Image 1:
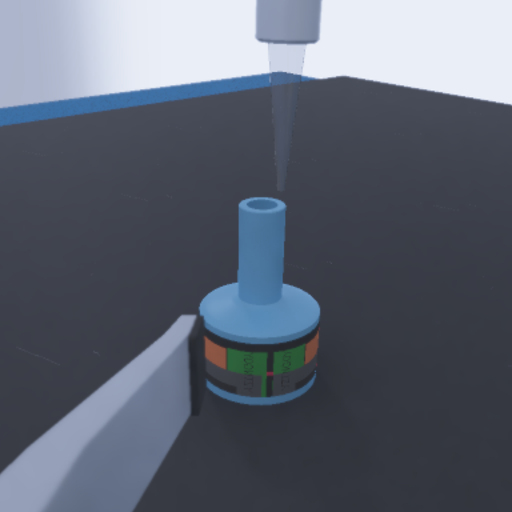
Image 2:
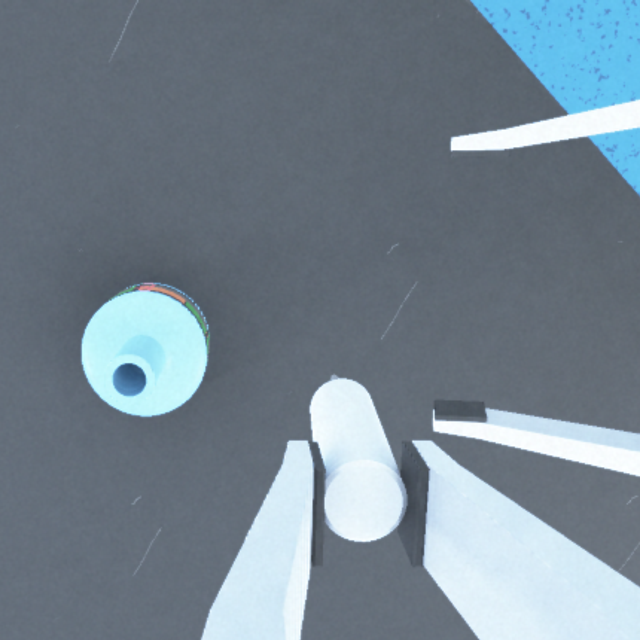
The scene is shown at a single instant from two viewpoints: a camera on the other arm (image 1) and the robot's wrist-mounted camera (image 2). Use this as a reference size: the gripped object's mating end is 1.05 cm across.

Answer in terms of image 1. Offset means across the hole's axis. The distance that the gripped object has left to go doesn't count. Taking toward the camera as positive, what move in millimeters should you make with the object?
-72 mm

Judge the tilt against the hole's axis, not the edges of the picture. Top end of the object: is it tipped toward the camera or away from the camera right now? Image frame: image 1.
away

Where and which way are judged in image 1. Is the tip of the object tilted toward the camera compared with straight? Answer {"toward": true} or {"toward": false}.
{"toward": true}
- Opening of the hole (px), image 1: [262, 204]
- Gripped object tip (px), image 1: [280, 190]
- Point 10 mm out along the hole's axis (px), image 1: [263, 180]
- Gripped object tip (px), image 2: [334, 377]
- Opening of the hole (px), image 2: [129, 379]
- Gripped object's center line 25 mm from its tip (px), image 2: [338, 395]
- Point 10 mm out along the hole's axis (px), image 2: [125, 386]
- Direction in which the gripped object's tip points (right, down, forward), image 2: [0.09, -0.29, 0.95]
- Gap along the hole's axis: 29 mm
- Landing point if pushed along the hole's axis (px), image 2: [325, 360]
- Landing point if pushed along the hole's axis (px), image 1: [277, 280]
